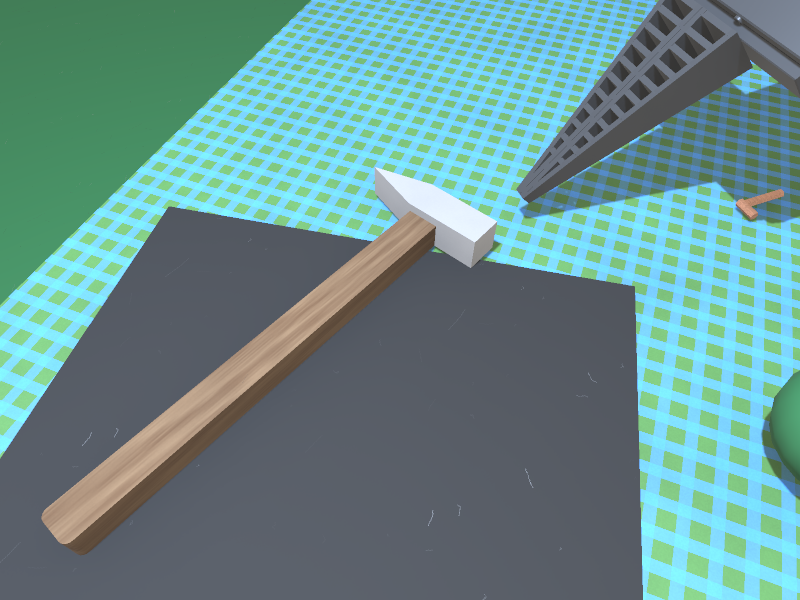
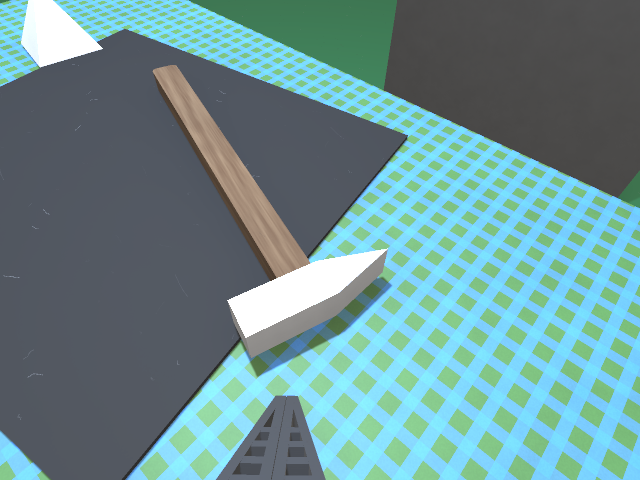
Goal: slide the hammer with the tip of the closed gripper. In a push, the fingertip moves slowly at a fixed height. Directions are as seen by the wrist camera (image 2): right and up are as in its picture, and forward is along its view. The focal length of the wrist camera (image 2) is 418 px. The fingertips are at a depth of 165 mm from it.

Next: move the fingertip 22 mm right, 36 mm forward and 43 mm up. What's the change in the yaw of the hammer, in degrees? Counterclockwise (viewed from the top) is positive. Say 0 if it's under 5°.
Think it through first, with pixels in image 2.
The push goes from (286, 404) to (338, 285).
In image 2, it goes mostly up.
The center of mass is at (285, 271). Projected to the push's height, it's at (285, 264).
The push's line passes right of the center of mass.
Pushing up, right of the center of mass, turns it counterclockwise.
Answer: 8

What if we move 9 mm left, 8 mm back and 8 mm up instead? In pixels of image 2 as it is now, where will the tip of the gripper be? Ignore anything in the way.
(261, 392)

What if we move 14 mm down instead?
(286, 438)

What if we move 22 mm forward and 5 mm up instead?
(290, 372)

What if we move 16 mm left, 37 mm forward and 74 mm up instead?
(258, 220)
